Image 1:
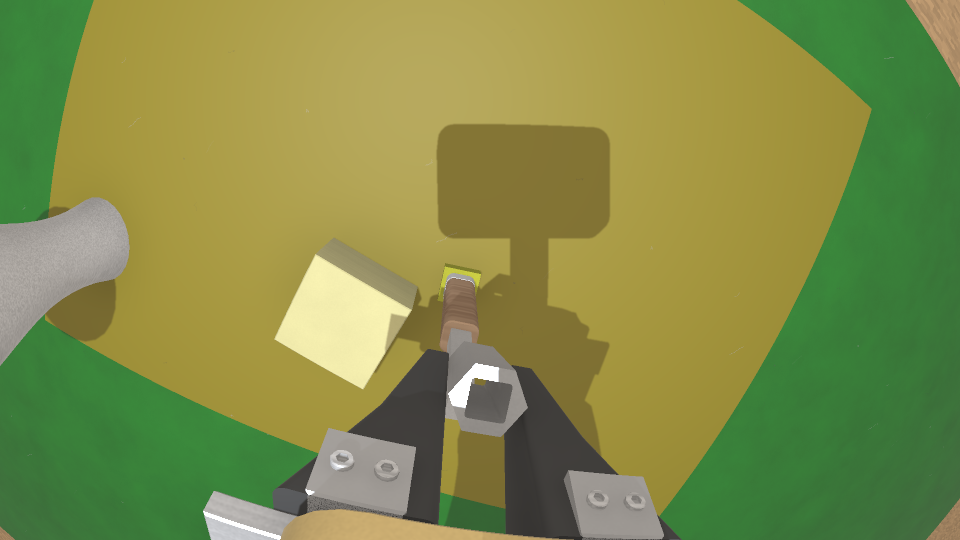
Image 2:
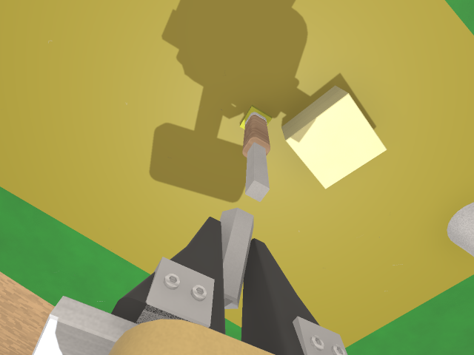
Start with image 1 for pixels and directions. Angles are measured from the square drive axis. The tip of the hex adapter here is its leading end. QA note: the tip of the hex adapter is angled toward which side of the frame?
Left

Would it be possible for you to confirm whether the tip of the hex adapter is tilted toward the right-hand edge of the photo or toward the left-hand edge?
It is tilted toward the left-hand edge.

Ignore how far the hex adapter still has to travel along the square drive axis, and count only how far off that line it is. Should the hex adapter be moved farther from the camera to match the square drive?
Yes

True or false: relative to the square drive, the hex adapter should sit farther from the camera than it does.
True

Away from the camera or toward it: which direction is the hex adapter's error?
Toward the camera.

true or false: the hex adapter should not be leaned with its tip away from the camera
true

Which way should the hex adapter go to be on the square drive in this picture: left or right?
left

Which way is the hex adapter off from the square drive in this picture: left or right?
right

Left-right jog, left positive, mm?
5 mm
